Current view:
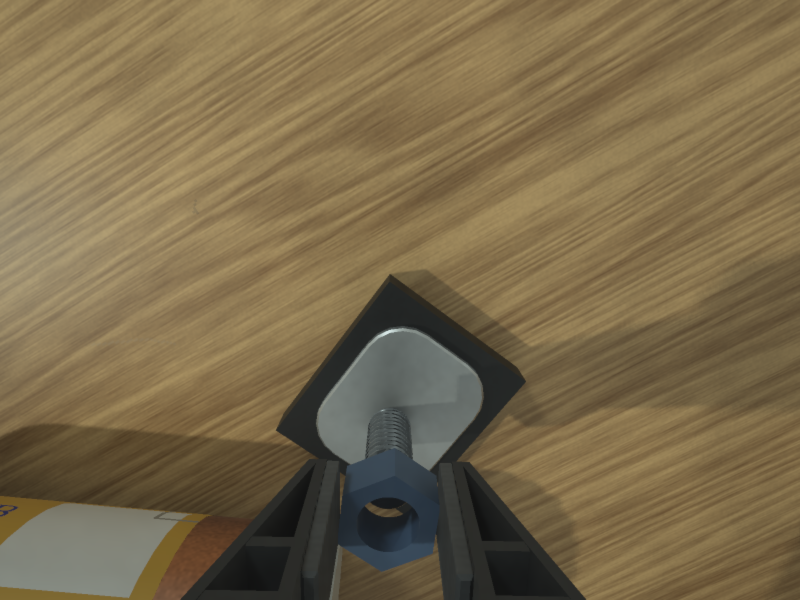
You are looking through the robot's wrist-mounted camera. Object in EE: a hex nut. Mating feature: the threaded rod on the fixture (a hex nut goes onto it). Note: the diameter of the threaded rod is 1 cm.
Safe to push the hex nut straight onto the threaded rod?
Yes. It's lined up and straight, so guide it straight on.
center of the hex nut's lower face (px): (388, 492)
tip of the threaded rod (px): (388, 487)
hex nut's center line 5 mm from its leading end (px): (388, 510)
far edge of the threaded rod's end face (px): (387, 510)
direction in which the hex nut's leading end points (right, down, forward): [0.00, -0.23, 0.97]
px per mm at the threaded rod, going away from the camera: 4.8
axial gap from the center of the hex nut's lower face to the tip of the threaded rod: 1.4 mm
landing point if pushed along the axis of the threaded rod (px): (388, 487)
